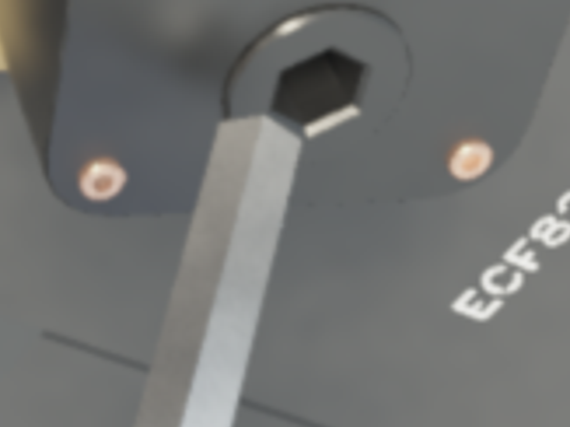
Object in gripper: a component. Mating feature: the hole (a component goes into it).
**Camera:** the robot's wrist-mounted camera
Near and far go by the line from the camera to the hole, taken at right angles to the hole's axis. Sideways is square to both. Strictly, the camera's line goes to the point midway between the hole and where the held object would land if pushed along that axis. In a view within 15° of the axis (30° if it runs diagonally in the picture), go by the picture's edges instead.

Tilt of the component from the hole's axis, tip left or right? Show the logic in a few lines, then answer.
Tip at [258, 142]
20 mm back along its center line: [210, 324]
If it were straight, that would be at [335, 301]
The difference has a component of 122.6 px left
At about 12.81 px/mm, that's 122.6 / 12.81 = 9.6 mm
Its tail end leans asin(9.6 / 20) = 29° that way, so its tip points right
Final answer: Right
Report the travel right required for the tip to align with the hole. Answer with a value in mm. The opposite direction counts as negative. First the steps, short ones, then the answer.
Tip at [258, 142], hole at [319, 92]
Gap along the axis ≈ 5.5 mm
Pushed straight in, it lands at [239, 103]
Its miss has a component of 76.7 px left
Scale that way ≈ 11.7 px/mm
Offset = 76.7 / 11.7 = 6.6 mm
Final answer: 6.6
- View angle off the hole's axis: 43°
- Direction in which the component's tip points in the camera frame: [0.31, -0.78, 0.55]
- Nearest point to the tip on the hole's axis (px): [340, 130]
